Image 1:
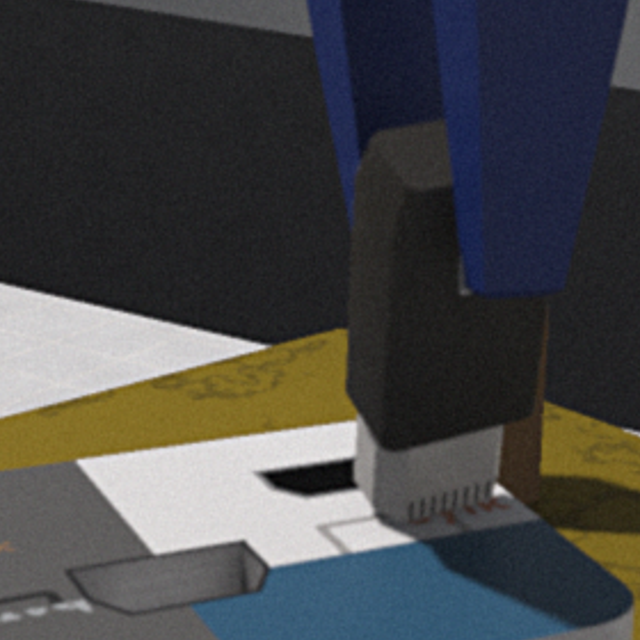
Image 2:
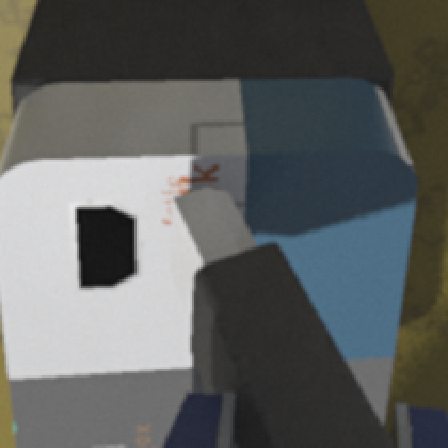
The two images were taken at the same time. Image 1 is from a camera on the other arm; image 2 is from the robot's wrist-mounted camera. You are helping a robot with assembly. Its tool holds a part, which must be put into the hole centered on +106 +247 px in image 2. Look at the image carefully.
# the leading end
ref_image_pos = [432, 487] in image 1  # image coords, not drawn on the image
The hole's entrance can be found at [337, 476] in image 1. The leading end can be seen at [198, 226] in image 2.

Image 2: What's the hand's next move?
Tilt the part's back end 20 degrees left and 6 degrees to the near side, pivoting on its leading end. Shift the part 16.3 mm left and 8.0 mm to the far side. Then push it straight in.
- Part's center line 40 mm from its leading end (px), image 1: [452, 260]
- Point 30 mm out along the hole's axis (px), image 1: [338, 278]
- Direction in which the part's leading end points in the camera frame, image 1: [-0.15, 0.73, 0.66]
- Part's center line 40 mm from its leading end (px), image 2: [298, 430]
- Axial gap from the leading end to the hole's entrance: 3.5 mm
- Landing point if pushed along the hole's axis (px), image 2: [198, 212]
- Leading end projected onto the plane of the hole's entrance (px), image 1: [432, 510]

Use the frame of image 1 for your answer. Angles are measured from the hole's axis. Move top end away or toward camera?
away
